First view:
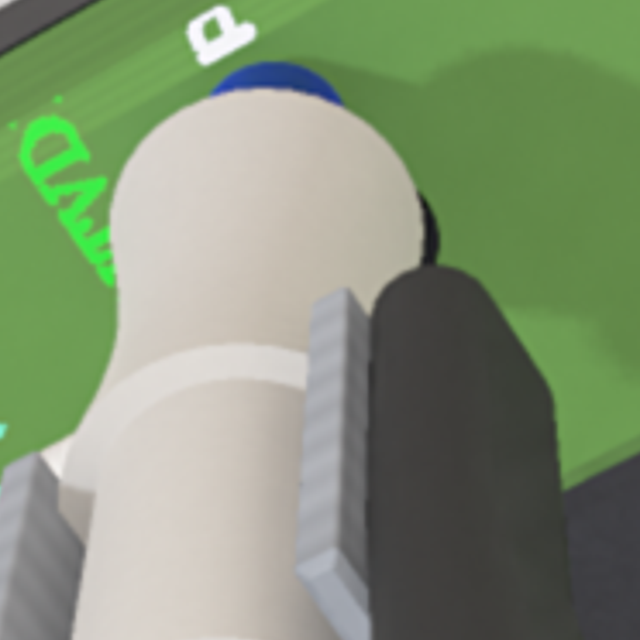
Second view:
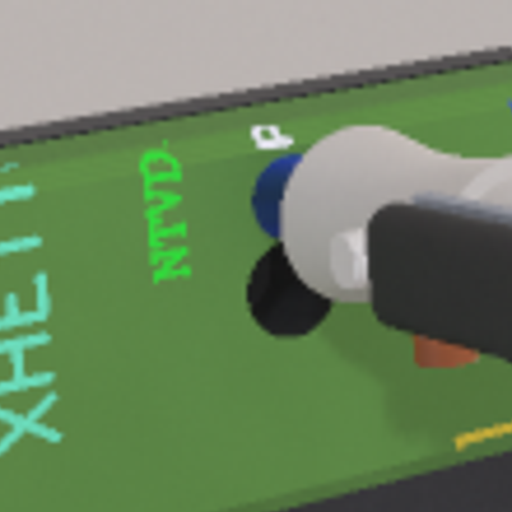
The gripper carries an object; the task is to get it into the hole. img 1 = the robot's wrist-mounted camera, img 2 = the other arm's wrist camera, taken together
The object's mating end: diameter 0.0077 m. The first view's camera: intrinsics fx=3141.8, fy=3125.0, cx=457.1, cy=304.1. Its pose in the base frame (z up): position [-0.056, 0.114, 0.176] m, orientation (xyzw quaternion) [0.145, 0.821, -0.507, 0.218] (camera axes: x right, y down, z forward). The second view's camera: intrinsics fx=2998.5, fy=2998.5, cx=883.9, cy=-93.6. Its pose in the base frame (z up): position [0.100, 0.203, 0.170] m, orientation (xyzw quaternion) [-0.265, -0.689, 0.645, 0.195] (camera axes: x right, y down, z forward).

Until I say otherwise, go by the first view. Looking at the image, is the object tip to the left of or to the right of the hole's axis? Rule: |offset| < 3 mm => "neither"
left
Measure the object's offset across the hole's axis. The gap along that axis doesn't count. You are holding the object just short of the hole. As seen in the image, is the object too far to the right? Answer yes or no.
No
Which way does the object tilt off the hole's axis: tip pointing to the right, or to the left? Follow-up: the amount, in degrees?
0.2° left
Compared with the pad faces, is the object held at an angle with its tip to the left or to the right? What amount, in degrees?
0.2° left
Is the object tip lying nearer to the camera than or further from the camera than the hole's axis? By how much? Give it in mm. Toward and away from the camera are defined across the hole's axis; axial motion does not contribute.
6.9 mm nearer
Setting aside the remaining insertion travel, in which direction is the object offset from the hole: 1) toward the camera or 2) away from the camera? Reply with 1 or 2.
1
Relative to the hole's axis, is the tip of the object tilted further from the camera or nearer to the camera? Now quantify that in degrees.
0.1° nearer
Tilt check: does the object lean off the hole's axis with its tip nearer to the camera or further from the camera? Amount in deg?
0.1° nearer
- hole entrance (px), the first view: (357, 241)
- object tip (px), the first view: (275, 127)
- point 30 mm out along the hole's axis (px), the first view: (350, 524)
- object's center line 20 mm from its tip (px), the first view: (261, 296)
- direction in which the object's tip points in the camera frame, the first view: [-0.02, -0.45, 0.89]
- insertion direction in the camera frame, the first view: [-0.02, -0.44, 0.90]
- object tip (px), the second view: (290, 197)
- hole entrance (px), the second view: (292, 288)
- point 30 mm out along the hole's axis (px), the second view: (463, 335)
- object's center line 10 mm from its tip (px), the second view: (344, 210)
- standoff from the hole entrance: 1.2 mm
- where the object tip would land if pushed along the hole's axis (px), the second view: (284, 196)
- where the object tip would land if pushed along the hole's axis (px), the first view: (275, 118)
